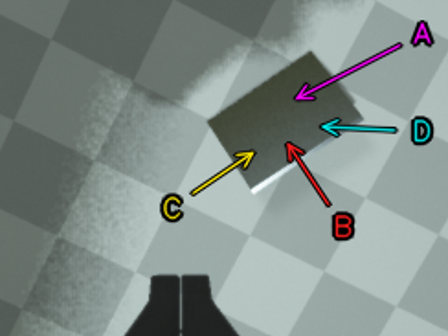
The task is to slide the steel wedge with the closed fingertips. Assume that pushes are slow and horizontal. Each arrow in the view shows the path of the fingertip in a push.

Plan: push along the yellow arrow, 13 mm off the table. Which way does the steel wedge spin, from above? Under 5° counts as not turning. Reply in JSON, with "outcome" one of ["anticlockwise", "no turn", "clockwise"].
{"outcome": "no turn"}
